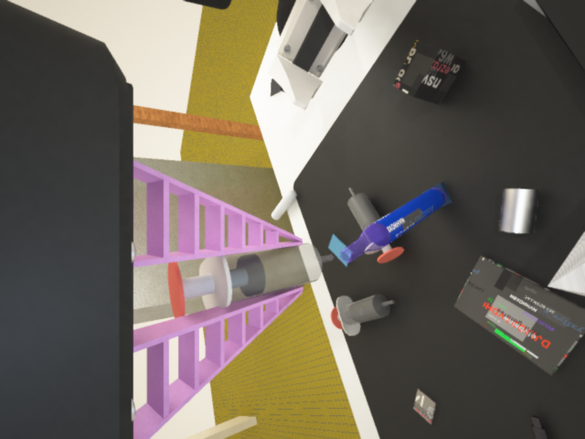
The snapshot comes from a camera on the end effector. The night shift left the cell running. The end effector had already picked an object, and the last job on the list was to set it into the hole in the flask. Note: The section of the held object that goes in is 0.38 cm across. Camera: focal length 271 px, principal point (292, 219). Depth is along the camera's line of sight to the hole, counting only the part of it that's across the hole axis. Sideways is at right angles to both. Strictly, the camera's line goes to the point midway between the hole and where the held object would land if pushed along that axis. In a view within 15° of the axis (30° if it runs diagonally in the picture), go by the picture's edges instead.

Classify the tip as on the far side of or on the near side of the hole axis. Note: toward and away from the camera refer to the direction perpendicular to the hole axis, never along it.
far side
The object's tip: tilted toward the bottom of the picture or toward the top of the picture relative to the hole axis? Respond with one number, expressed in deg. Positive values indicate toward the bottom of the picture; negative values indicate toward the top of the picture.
15
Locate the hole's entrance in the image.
(344, 256)
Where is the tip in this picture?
(331, 257)
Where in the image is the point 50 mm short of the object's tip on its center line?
(250, 274)
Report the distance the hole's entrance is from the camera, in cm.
15.3 cm
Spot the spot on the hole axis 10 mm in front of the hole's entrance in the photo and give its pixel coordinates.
(332, 264)
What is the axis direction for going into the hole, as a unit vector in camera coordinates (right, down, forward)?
[0.75, -0.33, 0.57]
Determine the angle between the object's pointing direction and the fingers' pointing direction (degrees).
18°
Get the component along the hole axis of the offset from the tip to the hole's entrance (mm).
3.2 mm
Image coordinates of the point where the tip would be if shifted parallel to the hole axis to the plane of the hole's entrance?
(335, 255)
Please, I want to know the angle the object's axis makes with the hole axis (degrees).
15°
